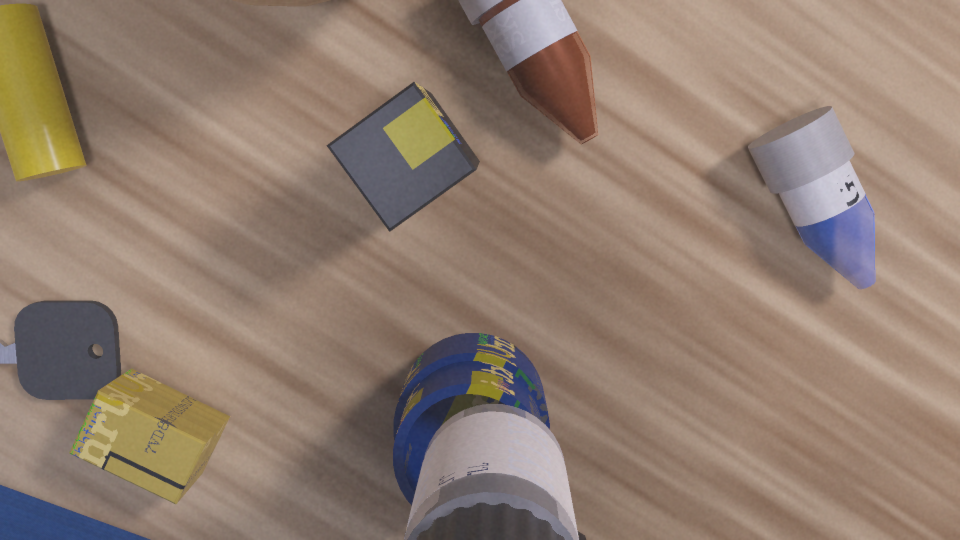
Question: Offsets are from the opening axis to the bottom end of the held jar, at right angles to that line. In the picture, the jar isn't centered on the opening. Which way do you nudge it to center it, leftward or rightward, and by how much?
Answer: Leftward, 5.1 mm
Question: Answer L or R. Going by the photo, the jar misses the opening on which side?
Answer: R
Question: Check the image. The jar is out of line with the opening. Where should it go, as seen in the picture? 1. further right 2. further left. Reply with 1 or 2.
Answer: 2
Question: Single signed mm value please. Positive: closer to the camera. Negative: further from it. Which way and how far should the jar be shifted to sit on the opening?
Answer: -7.5
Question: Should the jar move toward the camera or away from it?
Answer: away
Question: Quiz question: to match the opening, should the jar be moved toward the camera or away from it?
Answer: Away from it
